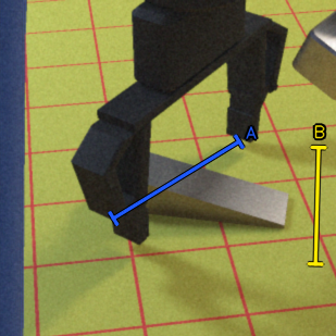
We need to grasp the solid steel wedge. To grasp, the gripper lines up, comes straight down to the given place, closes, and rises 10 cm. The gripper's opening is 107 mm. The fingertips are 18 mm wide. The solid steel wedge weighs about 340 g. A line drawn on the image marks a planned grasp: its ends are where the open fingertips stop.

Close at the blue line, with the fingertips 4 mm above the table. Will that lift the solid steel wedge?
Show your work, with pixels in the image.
Open fingertips: (113, 218) and (239, 141)
Way in: clear.
The fingers overlap it by 22 mm from their tips.
Width at the pads: 38 mm
Once gripped, the pads press on it about 5° from head-on.
Weight: about 340 g
Center of mass: (179, 189), 16 mm horizontally from the middle of where it's gripped
The pads can hold that.
Answer: Yes
